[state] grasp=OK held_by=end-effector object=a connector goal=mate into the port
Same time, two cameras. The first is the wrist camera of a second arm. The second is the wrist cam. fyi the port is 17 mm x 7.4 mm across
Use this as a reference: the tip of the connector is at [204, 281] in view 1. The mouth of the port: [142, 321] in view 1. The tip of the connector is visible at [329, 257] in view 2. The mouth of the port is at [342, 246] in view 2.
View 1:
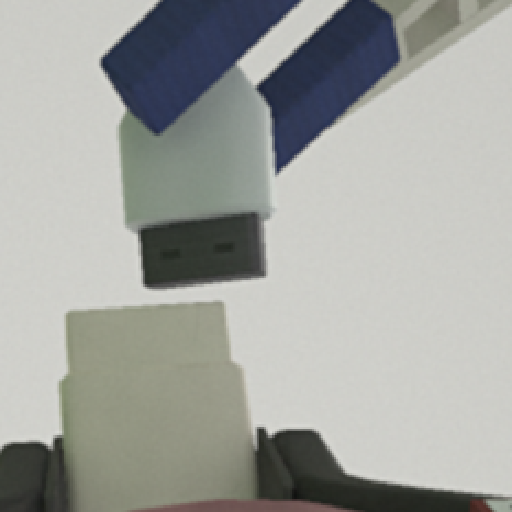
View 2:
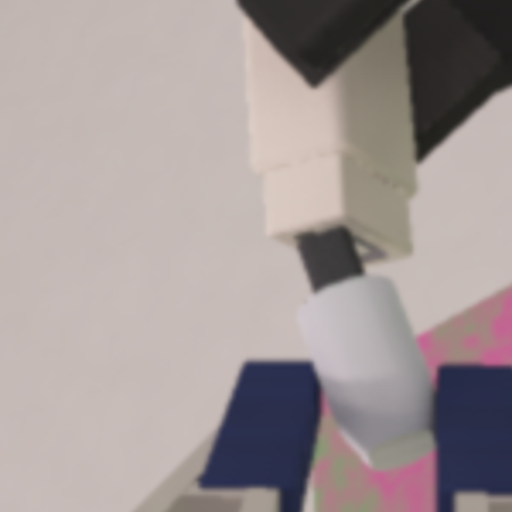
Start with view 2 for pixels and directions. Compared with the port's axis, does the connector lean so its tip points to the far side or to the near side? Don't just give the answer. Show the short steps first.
If it were straight, the connector would be seen about 72° from end-on
It's seen about 66° from end-on
Its rear end leans 72 - 66 = 6° to the near side, so its tip points to the far side
So: far side
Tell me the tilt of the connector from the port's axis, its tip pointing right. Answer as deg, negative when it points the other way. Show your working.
Tip at [329, 257]
20 mm back along its center line: [381, 396]
If it were straight, that would be at [340, 409]
The difference has a component of 41.7 px right
At about 8.09 px/mm, that's 41.7 / 8.09 = 5.2 mm
Its rear end leans asin(5.2 / 20) = 15° that way, so its tip points left
So: -15
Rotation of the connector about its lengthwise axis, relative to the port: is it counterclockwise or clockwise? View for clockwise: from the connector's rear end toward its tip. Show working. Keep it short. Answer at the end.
Across its tip, its midline runs from [304, 266] to [355, 247]
Matched to the port, that would run from [307, 269] to [352, 244]
So it's rolled about 21° clockwise
So: clockwise
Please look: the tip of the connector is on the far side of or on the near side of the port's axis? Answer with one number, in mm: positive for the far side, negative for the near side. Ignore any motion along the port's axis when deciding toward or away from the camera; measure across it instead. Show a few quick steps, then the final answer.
View 2: tip at [329, 257], port at [342, 246]
View 1: tip at [204, 281], port at [142, 321]
Let g be the gap along the axis, d the offset away from view 2's camera, and s the offset to the right in view 2
s ≈ -1.8 mm
In view 2 it looks 1.2 mm out along the axis: 0.95 g + 0.31 d = 1.2
In view 1 it looks 9.0 mm across the axis (right is positive): -0.94 d - 0.35 s = 9.0
Solving: g = 4.2 mm, d = -8.9 mm
So: -8.9
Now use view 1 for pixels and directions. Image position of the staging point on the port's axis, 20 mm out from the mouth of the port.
[129, 188]
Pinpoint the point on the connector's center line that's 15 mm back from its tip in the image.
[196, 169]
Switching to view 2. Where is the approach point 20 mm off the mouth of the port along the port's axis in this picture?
[353, 391]
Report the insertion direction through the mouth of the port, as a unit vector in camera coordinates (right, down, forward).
[-0.08, -0.95, 0.29]
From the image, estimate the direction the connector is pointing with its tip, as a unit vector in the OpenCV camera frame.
[-0.34, -0.86, 0.38]
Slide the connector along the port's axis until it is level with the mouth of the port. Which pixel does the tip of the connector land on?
[327, 226]
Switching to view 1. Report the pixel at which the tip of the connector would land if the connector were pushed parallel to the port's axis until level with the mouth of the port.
[208, 310]
